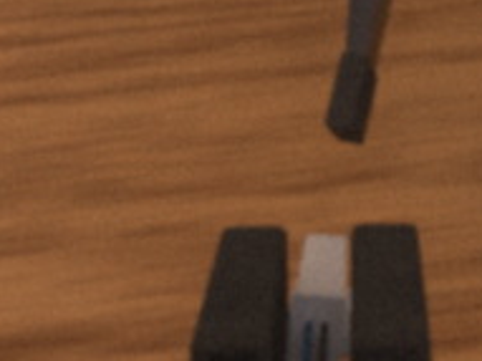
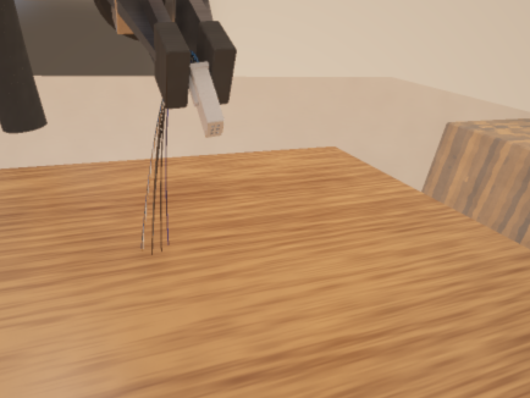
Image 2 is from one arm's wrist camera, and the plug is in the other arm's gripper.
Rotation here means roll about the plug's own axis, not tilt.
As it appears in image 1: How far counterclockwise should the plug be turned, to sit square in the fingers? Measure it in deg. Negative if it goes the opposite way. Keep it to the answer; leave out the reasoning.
+5
